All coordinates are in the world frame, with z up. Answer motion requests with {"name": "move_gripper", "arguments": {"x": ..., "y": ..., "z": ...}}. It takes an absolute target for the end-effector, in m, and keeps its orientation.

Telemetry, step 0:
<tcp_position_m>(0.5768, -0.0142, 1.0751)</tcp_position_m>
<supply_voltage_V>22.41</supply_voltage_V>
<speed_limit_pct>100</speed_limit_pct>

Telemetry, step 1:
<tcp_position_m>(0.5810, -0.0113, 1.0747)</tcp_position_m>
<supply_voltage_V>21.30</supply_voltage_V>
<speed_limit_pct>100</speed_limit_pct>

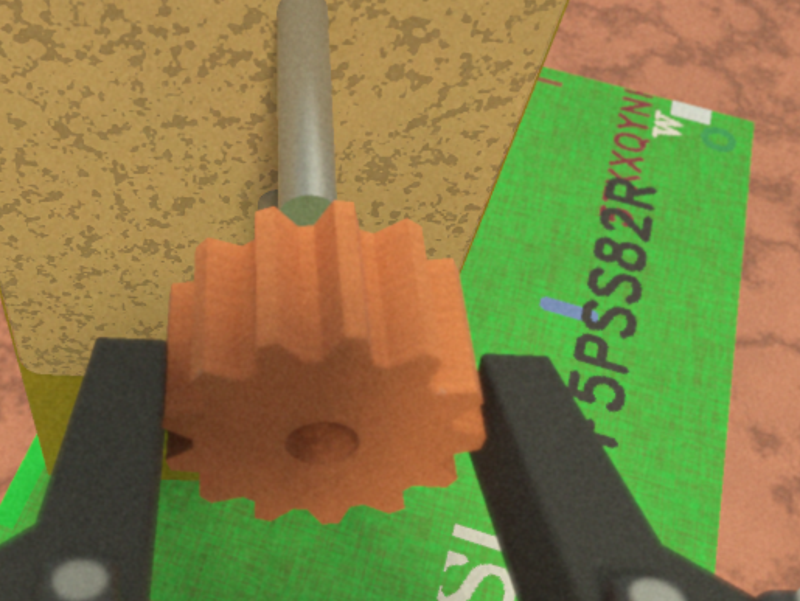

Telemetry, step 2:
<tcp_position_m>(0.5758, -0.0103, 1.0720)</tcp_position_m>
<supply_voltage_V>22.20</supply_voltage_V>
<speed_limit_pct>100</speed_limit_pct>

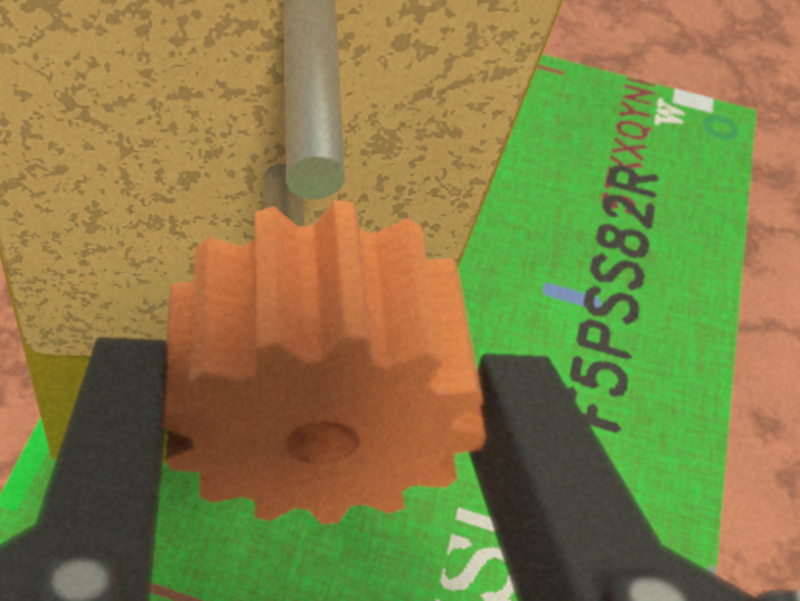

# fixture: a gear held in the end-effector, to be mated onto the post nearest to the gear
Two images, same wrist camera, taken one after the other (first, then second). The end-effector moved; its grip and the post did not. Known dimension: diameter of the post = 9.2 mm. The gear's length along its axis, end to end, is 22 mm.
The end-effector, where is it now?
(0.5758, -0.0103, 1.0720)
